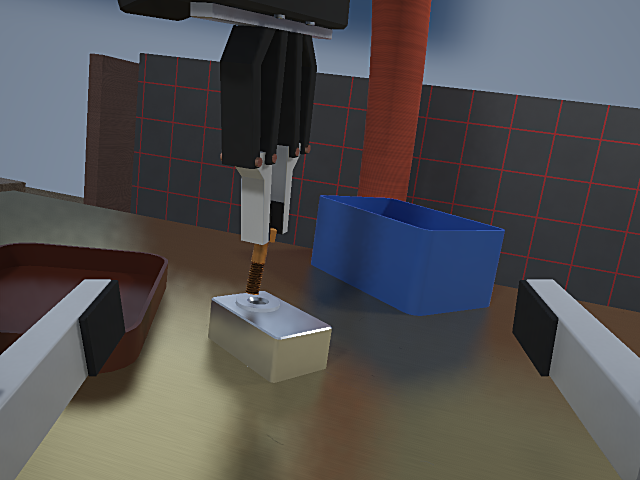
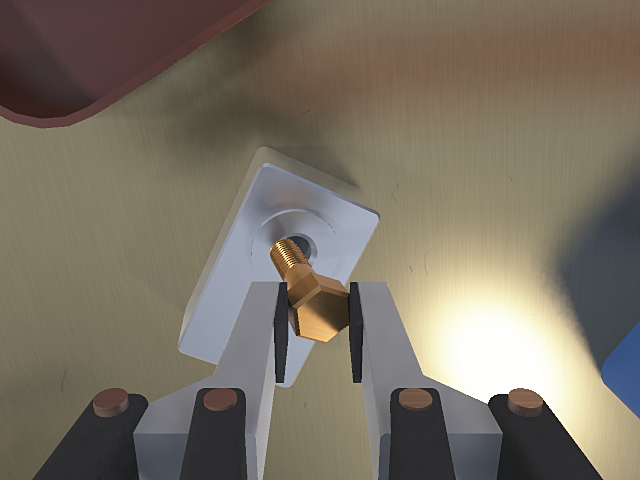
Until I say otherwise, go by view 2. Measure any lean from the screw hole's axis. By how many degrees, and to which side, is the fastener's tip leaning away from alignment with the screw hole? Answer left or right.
9 degrees, left
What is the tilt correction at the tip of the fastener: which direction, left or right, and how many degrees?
Right, 9°
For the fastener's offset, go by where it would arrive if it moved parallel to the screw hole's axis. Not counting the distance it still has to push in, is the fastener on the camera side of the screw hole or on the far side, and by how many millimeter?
On the camera side, 3.0 mm.
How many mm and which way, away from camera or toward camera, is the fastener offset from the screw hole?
3.0 mm toward the camera.
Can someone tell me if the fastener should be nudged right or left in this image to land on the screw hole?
It should be nudged right.
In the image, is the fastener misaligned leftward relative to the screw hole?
Yes
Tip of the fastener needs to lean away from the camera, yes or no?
Yes
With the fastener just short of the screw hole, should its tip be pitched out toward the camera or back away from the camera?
Back away from the camera
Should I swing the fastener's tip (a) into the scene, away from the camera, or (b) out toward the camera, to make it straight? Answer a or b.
a
